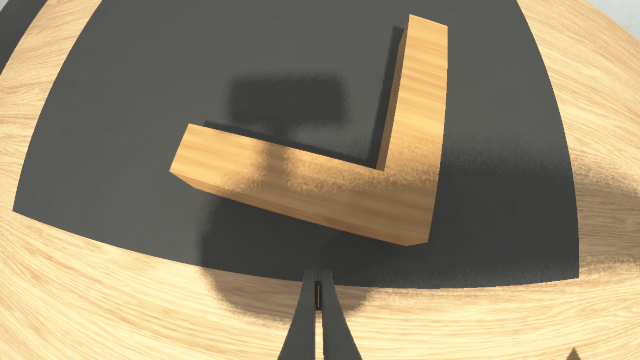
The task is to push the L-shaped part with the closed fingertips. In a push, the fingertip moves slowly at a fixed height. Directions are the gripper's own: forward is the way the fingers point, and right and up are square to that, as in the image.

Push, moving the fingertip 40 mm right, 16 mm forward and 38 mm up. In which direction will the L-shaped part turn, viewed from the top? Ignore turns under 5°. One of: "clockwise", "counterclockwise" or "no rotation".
counterclockwise

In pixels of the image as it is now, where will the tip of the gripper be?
[390, 203]

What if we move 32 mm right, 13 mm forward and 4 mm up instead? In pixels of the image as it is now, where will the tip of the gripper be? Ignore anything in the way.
[374, 263]
